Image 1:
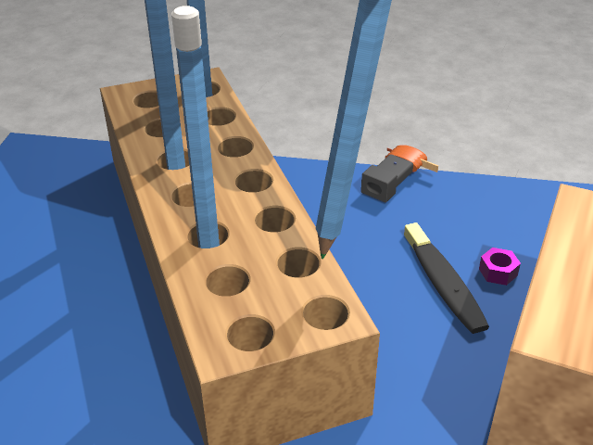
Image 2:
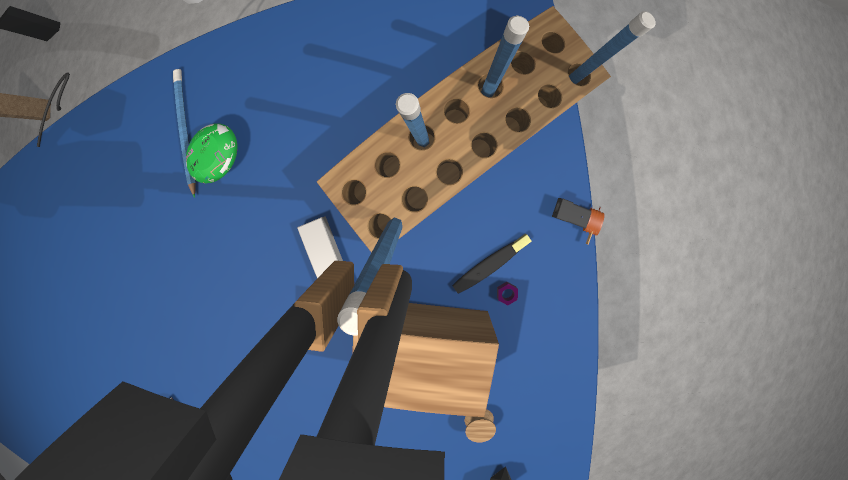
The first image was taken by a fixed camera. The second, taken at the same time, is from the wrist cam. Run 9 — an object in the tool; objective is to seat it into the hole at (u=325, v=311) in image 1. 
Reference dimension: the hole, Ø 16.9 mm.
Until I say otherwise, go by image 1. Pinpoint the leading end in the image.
(322,258)

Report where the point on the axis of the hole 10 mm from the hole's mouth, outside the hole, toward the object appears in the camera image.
(326,292)

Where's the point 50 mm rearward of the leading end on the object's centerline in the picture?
(344,149)

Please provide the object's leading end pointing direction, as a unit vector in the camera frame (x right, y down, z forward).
[-0.13, 0.76, 0.64]

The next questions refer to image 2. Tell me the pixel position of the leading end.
(397,219)

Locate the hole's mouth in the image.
(380,226)

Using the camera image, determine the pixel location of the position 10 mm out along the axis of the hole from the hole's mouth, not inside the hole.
(377,227)

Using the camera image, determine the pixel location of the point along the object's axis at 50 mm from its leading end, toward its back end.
(387,241)

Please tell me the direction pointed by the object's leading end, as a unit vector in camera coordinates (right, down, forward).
[0.03, -0.27, 0.96]

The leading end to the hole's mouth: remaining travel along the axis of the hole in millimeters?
13.6 mm

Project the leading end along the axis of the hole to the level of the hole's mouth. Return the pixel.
(400,217)

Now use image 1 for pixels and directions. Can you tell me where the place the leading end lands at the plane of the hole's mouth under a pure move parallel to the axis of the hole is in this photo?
(321,284)

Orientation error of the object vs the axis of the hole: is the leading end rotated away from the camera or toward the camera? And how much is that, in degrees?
Away, 1°

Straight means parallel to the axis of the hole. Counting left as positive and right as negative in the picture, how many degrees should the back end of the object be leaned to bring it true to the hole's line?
8°

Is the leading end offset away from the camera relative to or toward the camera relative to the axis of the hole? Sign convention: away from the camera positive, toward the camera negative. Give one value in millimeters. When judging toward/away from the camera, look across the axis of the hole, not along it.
14.6

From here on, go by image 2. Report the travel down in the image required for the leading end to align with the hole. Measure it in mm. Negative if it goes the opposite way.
5.6

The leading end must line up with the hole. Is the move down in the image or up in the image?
Down
